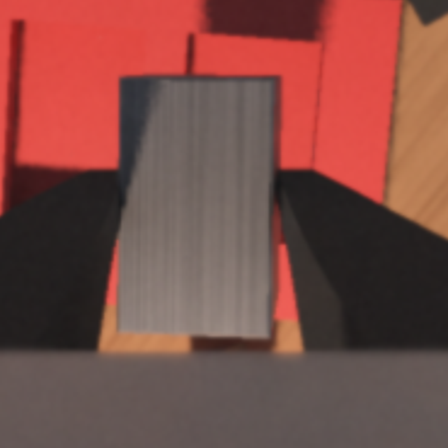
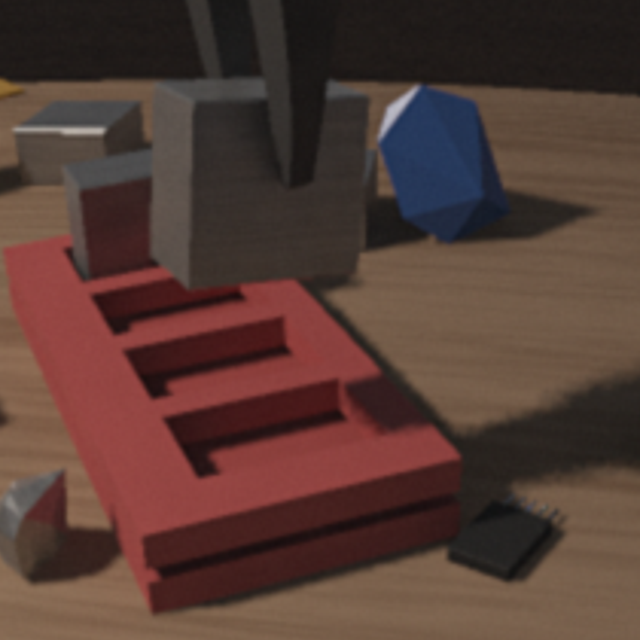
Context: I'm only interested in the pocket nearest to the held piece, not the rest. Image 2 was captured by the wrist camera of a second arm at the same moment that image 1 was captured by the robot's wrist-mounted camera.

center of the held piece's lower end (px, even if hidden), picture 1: (217, 180)
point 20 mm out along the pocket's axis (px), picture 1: (246, 163)
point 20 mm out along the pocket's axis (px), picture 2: (267, 337)
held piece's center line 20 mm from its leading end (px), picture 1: (205, 194)

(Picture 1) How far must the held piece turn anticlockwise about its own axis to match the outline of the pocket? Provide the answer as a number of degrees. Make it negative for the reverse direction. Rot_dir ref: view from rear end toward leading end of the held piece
-4
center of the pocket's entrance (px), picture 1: (247, 140)
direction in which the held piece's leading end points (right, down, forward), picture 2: [-0.04, 0.86, 0.50]

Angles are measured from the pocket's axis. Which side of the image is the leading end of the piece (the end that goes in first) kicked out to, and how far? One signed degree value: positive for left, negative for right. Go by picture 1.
-3°
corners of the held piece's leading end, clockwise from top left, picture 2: (154, 259), (309, 244), (354, 274), (190, 290)
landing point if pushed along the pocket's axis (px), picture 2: (263, 415)
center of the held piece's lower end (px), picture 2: (253, 266)

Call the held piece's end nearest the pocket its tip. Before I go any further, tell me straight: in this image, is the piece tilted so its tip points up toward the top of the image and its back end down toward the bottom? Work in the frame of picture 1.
No

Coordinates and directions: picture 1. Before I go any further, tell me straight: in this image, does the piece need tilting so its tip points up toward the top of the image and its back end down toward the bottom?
Yes
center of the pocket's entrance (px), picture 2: (272, 425)
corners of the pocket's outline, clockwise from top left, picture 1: (187, 32), (324, 43), (306, 246), (172, 235)
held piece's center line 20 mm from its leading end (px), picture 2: (257, 165)
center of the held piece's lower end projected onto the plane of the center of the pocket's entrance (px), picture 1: (222, 140)

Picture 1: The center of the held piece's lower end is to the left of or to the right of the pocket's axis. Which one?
left

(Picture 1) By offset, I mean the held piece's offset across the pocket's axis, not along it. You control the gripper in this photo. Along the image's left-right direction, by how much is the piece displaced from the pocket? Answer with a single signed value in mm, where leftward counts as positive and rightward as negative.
+5 mm

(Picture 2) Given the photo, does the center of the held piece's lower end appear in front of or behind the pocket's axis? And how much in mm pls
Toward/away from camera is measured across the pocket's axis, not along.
4 mm behind

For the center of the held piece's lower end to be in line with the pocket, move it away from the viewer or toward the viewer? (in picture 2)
toward

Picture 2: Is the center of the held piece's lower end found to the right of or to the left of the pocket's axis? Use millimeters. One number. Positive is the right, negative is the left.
-2

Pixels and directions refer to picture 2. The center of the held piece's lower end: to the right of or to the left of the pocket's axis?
left
